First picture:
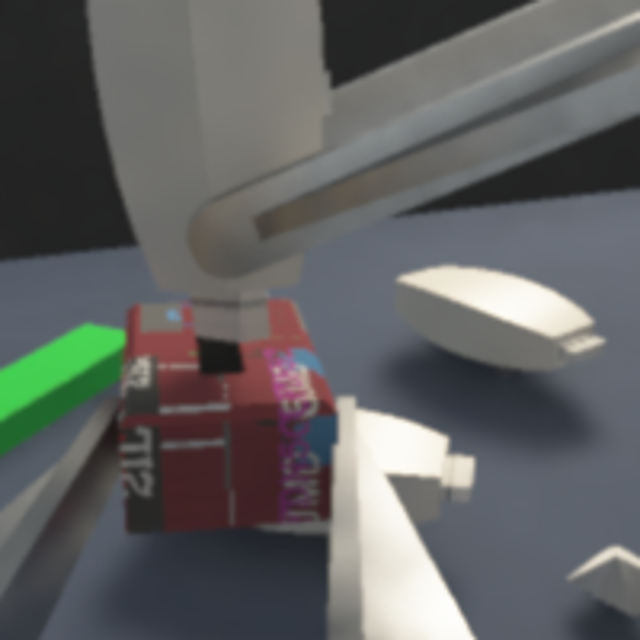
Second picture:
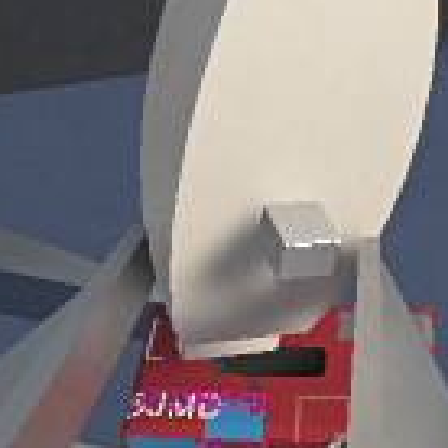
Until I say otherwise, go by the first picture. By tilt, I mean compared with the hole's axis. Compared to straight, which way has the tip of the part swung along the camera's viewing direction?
Toward the camera
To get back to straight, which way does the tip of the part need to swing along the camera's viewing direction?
Away from the camera
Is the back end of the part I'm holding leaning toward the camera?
No.
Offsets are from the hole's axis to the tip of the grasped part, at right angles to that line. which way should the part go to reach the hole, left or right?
left
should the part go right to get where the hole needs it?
no
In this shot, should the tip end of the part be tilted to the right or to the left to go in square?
It should be tilted to the left.
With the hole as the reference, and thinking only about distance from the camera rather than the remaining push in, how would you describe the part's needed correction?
Further from the camera
